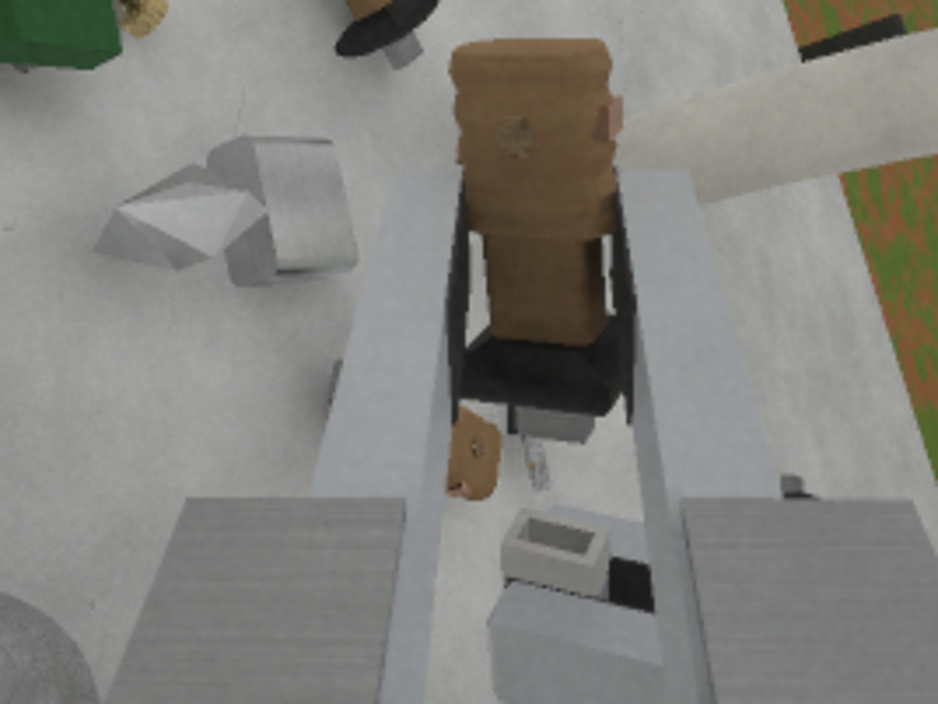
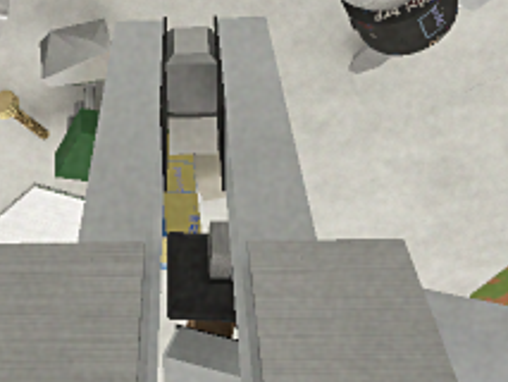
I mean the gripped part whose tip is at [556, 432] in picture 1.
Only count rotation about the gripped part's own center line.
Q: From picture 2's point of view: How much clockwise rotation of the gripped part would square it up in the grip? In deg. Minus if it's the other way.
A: 21.0
